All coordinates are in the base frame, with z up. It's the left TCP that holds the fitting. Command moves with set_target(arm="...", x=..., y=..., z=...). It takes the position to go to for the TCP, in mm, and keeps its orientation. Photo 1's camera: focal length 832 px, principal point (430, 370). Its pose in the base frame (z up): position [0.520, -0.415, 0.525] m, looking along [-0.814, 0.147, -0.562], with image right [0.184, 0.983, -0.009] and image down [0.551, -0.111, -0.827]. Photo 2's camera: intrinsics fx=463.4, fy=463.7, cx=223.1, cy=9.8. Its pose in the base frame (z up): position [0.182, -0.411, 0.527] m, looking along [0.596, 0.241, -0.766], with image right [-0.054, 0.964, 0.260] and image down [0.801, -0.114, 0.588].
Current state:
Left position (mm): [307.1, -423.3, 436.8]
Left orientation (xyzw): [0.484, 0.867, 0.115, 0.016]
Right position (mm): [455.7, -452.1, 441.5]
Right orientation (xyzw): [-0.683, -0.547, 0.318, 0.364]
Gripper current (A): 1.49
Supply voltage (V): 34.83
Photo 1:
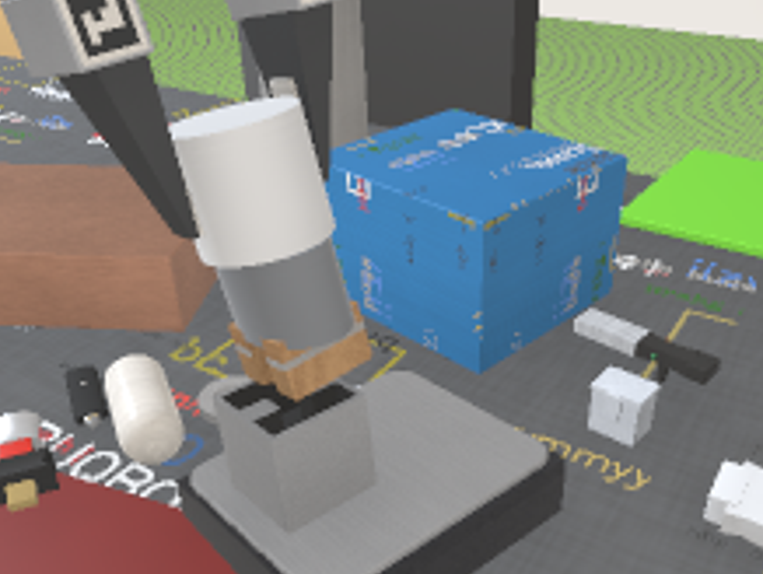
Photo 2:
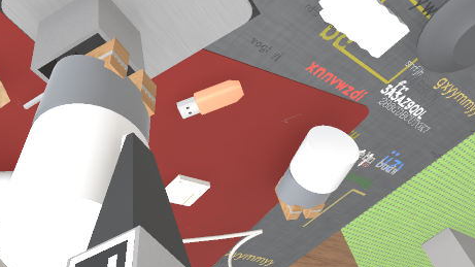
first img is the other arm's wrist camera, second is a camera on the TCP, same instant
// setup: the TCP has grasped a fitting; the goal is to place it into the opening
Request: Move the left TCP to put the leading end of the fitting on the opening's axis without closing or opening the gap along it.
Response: set_target(arm="left", x=309.9, y=-430.6, z=436.7)

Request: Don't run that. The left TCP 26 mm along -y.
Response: set_target(arm="left", x=307.1, y=-449.3, z=436.8)
